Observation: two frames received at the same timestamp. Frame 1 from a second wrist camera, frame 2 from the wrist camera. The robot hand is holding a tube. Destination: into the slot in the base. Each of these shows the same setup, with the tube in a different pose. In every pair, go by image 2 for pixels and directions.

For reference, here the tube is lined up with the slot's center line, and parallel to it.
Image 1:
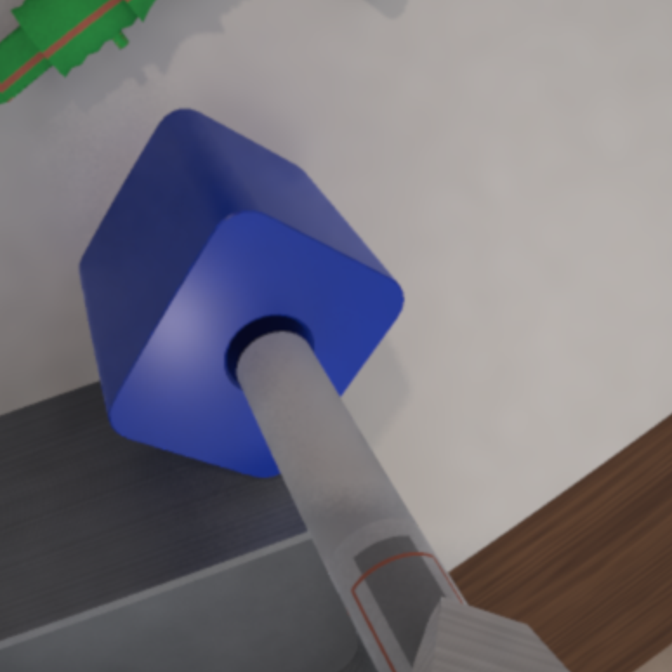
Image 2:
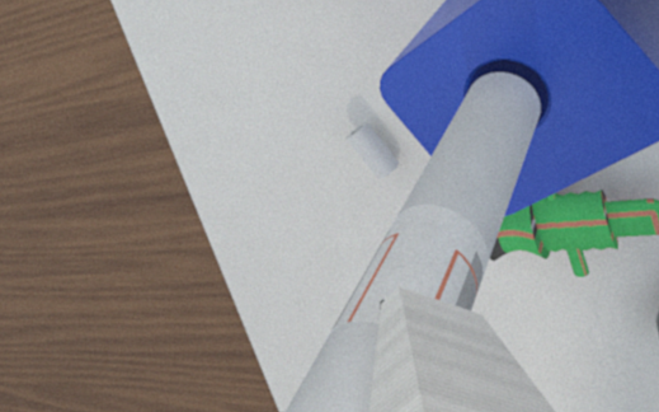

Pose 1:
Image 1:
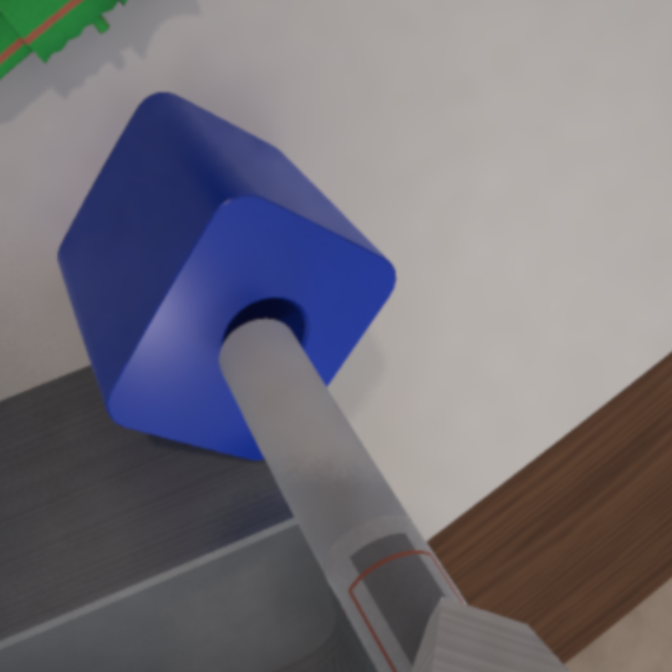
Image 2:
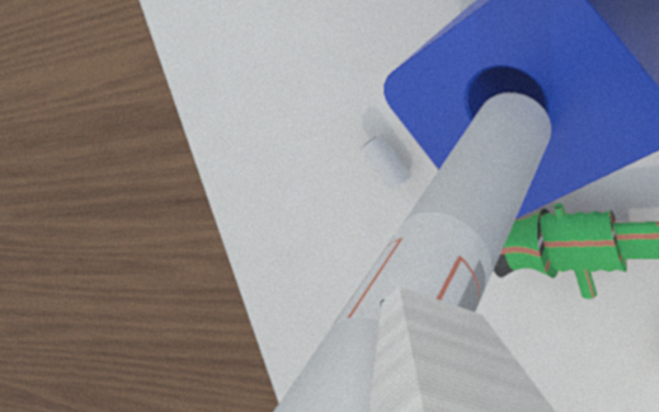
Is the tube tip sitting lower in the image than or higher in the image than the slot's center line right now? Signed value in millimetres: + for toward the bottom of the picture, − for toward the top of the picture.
+2
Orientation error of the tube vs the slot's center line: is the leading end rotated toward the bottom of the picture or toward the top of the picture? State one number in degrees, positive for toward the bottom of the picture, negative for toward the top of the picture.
+1
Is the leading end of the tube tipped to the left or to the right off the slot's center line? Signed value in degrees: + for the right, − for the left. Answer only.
-2
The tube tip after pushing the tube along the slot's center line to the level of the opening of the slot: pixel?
(520, 115)
